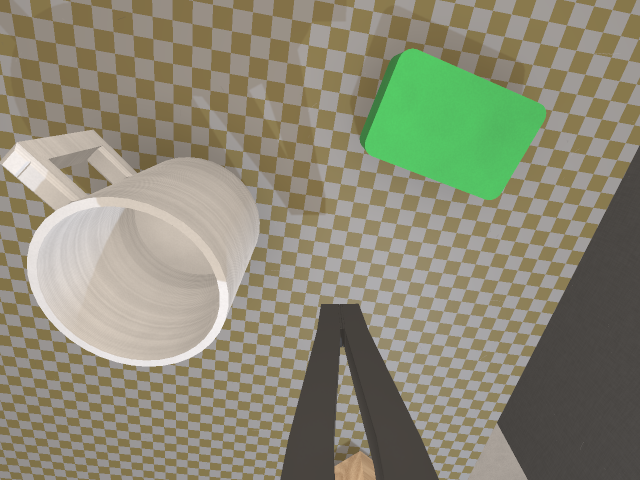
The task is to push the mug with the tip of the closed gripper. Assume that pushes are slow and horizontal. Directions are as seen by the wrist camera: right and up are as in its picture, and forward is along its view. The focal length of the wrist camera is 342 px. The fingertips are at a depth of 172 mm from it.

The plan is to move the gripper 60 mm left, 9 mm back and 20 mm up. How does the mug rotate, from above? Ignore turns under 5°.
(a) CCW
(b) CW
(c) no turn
c

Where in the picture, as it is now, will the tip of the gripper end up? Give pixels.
(215, 274)

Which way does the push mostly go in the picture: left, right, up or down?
left
